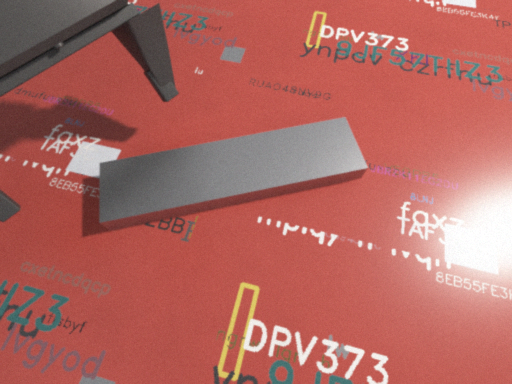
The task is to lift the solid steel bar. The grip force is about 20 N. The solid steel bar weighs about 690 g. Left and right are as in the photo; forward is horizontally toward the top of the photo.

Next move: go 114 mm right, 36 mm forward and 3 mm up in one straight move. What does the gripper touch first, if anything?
Nothing
